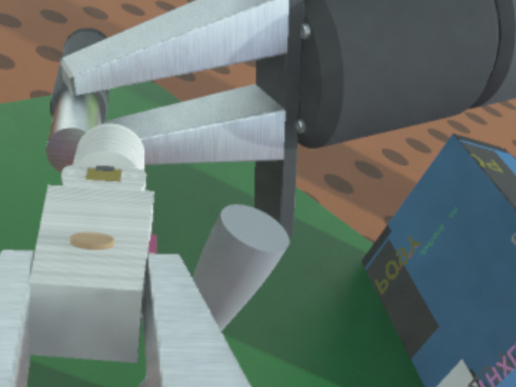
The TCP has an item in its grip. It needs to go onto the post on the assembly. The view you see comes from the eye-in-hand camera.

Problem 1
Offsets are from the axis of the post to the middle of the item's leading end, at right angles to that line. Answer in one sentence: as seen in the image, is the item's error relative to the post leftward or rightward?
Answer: Its error is rightward.
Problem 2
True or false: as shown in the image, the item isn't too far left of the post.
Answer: True
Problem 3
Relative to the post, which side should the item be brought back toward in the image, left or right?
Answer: Left
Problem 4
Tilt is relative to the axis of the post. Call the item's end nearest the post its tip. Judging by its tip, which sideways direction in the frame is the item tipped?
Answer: Right
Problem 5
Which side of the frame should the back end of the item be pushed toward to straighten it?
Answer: Right
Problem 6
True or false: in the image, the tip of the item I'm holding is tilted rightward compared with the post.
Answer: True
